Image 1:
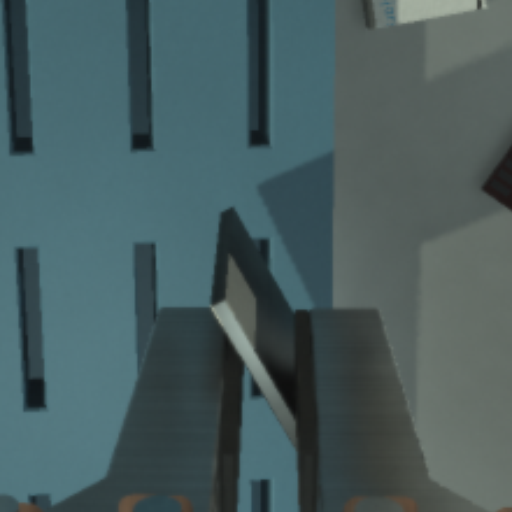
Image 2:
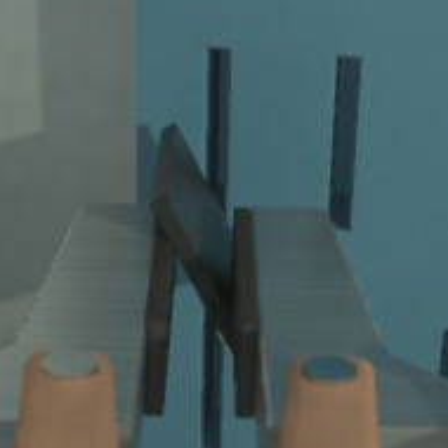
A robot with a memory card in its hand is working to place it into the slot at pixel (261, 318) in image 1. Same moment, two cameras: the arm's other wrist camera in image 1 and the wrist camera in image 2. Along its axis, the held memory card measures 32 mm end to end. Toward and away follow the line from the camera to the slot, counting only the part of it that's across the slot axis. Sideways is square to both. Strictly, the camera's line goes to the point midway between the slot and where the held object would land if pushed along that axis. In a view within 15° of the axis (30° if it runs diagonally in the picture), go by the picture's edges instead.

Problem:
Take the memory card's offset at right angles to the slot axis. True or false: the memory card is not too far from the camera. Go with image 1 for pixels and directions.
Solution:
True
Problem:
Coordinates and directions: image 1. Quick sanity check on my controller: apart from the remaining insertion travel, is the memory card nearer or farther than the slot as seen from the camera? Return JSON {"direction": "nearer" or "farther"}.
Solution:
{"direction": "nearer"}
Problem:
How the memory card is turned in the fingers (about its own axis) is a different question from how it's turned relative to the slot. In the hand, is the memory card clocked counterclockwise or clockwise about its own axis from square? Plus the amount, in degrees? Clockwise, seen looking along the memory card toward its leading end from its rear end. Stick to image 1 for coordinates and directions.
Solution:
counterclockwise, 28°
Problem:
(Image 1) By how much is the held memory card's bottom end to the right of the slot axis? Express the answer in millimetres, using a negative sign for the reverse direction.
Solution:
3
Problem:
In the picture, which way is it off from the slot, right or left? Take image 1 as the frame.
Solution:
right
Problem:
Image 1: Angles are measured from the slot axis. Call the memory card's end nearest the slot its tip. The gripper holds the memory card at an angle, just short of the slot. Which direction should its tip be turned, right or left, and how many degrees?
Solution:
Left, 11 degrees
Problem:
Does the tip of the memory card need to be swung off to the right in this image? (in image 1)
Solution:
No.
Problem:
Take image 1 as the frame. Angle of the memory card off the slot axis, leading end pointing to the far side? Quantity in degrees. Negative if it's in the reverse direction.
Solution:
-3
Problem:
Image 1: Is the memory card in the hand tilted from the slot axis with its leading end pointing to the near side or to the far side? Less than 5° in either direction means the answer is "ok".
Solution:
ok
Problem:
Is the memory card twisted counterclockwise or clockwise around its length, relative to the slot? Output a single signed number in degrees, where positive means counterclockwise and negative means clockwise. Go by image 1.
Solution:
28
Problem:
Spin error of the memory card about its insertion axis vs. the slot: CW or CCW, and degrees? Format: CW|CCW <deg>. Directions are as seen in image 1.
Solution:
CCW 28
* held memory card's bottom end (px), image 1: [265, 277]
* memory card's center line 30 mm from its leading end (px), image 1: [264, 374]
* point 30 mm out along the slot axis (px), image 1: [294, 392]
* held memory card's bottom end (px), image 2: [209, 203]
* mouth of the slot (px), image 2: [215, 137]
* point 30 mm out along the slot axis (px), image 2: [175, 235]
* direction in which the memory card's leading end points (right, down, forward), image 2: [-0.04, -0.25, 0.97]
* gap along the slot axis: 4 mm
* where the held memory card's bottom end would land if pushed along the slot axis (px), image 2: [214, 190]
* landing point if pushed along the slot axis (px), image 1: [261, 269]
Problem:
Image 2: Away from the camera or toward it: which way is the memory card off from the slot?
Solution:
away
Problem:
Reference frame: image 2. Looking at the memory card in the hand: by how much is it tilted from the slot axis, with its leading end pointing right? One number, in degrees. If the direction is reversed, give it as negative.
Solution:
-6
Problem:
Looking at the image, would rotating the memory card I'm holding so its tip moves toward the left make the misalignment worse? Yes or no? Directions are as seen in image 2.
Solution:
Yes
